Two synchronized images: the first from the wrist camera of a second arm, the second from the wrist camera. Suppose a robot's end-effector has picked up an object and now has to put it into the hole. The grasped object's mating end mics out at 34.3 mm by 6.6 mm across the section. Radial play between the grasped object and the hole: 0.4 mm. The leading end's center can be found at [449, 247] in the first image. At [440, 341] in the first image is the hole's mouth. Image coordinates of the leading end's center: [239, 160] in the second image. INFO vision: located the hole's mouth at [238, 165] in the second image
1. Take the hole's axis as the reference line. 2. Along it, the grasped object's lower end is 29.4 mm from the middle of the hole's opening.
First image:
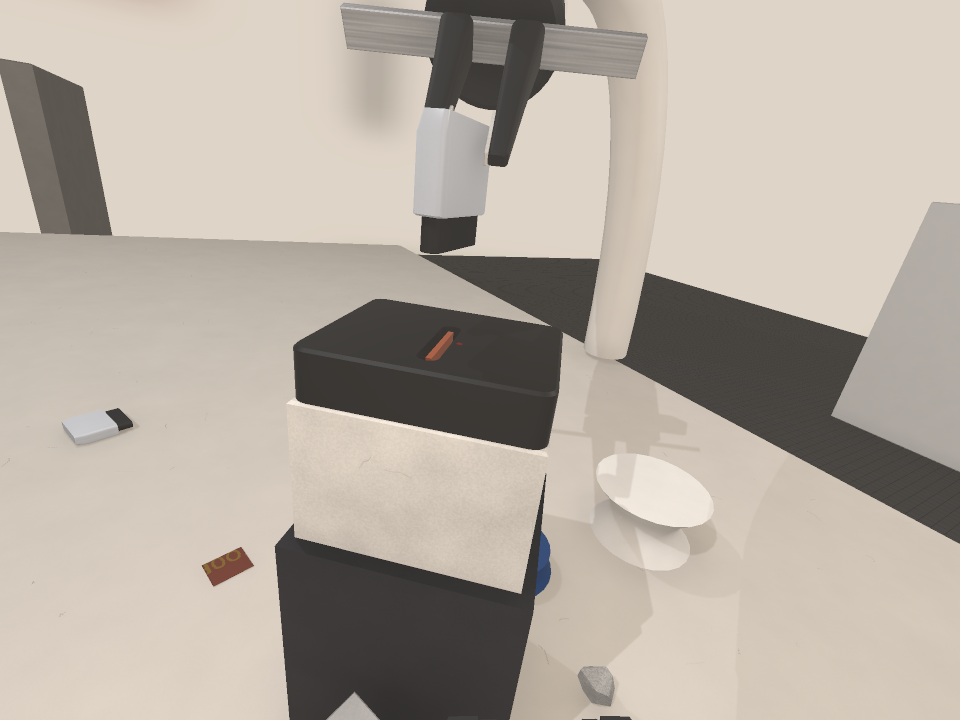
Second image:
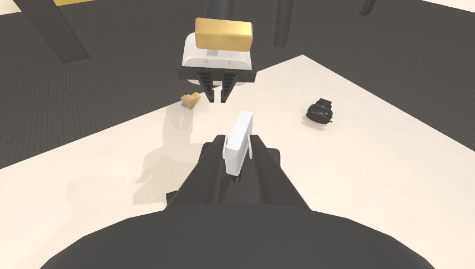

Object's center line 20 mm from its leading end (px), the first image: [454, 184]
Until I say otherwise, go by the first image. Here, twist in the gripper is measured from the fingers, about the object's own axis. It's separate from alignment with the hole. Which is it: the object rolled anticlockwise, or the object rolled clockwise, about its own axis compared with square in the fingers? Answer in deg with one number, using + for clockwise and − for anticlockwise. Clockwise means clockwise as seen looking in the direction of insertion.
17
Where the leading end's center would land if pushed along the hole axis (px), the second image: [239, 177]
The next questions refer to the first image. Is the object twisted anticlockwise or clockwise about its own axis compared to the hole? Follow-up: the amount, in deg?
10° clockwise
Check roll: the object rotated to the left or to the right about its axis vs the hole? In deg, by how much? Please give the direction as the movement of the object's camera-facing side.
10° left
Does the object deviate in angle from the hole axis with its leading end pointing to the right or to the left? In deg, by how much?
0°
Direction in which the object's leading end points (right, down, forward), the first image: [-0.10, 0.92, 0.38]
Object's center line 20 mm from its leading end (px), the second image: [239, 145]
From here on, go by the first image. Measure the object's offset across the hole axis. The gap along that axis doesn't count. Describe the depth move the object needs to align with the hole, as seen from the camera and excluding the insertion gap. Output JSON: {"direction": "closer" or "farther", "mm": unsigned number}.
{"direction": "closer", "mm": 11.8}
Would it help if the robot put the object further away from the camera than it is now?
No
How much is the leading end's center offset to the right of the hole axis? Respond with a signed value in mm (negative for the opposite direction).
0.4
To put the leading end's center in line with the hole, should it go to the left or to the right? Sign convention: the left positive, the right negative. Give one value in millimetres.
0.4
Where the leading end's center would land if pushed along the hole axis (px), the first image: [442, 330]
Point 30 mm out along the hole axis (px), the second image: [238, 147]
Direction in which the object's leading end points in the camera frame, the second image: [0.00, 0.63, 0.77]
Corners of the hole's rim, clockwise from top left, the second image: [237, 150], [244, 151], [240, 183], [232, 182]
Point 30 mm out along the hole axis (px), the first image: [448, 251]
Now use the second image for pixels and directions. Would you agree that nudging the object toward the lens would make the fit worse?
Yes
